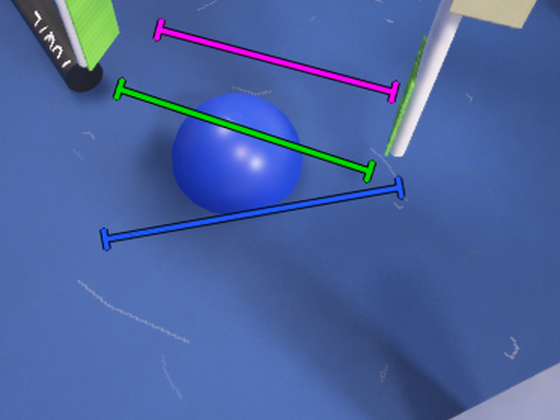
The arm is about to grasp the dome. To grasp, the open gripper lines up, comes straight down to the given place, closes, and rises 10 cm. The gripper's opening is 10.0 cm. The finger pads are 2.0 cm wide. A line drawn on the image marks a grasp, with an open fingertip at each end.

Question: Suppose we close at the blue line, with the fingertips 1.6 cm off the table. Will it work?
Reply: No
